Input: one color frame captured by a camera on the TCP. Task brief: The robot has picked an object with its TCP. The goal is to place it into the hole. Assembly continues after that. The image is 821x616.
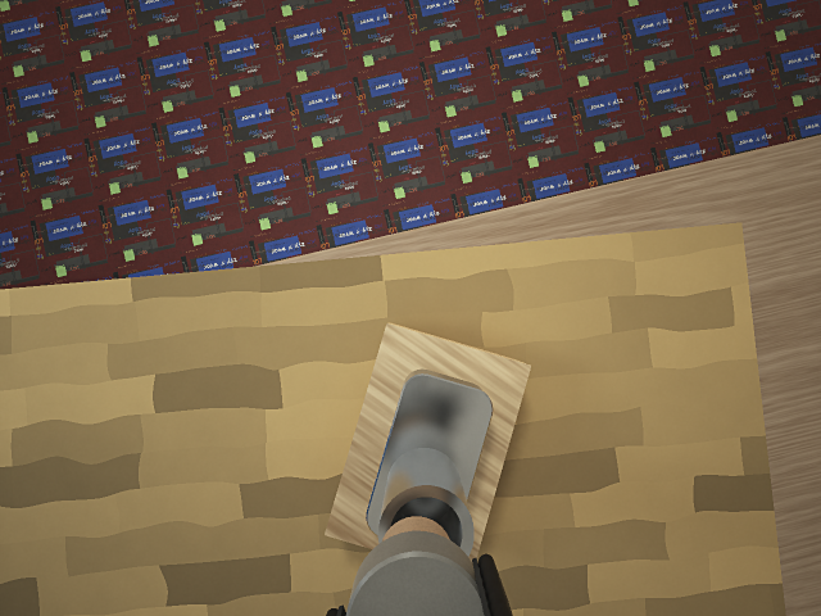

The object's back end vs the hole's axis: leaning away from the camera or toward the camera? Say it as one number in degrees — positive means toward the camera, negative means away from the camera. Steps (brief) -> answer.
If it were straight, the object would be seen about 34° from end-on
It's seen about 31° from end-on
Its back end leans 34 - 31 = 3° toward the camera, so its leading end points away from the camera
Final answer: 3
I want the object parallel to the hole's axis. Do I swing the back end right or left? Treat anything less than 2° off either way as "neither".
neither
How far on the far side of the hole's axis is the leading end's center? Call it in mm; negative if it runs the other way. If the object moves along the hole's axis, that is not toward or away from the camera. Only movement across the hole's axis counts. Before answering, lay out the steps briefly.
Leading end at (416, 554), hole at (426, 533)
Gap along the axis ≈ 10.9 mm
Pushed straight in, it lands at (416, 538)
Its miss has a component of 4.0 px away from the camera
Scale that way ≈ 2.27 px/mm
Offset = 4.0 / 2.27 = 1.8 mm
Final answer: 1.8
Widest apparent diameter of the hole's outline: 74 px
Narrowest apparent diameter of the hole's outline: 72 px
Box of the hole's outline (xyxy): [390, 497, 462, 570]
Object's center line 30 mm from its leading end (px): (417, 611)
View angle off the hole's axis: 31°
